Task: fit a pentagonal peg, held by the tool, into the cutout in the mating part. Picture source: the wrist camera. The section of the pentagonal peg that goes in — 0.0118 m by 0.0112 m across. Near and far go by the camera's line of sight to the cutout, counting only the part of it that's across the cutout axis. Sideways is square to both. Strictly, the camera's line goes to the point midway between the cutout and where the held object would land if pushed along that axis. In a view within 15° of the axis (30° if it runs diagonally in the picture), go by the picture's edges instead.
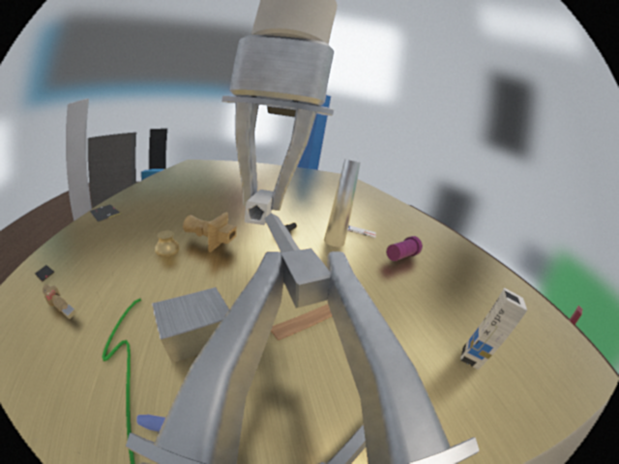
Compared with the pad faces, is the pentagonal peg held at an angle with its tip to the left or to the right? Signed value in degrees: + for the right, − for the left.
-21

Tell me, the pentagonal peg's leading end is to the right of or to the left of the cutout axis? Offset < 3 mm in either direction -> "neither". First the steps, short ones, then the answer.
Tip at (271, 219), cutout at (255, 213)
Gap along the axis ≈ 10.7 mm
Pushed straight in, it lands at (273, 215)
Its miss has a component of 16.4 px to the right
Scale that way ≈ 1.19 px/mm
Offset = 16.4 / 1.19 = 13.8 mm
Final answer: Right

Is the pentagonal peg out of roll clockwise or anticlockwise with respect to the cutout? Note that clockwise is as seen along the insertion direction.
Anticlockwise

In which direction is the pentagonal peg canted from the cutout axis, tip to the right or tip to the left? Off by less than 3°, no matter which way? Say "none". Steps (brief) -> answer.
Tip at (271, 219)
50 mm back along its center line: (290, 253)
If it were straight, that would be at (260, 245)
The difference has a component of 30.7 px to the right
At about 1.69 px/mm, that's 30.7 / 1.69 = 18.2 mm
Its rear end leans asin(18.2 / 50) = 21° that way, so its tip points to the left
Final answer: Left
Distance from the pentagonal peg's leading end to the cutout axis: 15.0 mm
